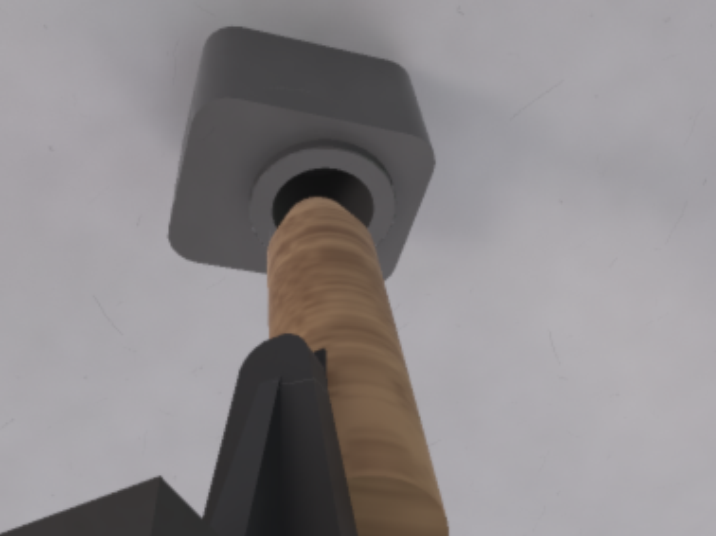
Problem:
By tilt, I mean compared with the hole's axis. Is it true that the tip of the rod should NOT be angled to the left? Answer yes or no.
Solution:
yes
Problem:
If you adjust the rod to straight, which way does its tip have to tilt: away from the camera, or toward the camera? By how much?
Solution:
Toward the camera, 9 degrees
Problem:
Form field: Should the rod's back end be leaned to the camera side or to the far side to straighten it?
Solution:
The back end should be leaned 9° to the far side.
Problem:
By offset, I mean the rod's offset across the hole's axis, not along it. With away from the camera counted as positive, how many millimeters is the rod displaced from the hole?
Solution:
-18 mm
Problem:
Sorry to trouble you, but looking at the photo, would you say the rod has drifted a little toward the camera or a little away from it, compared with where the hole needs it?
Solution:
toward
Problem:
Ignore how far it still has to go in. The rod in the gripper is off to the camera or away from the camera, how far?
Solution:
To the camera, 18 mm.
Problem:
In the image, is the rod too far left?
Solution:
Yes
